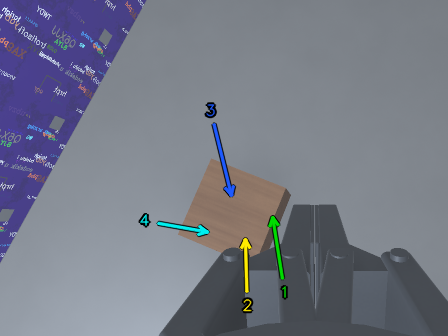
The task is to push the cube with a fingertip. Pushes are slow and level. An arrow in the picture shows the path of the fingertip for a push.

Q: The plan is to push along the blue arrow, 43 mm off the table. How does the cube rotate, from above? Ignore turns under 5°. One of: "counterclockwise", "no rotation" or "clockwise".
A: counterclockwise
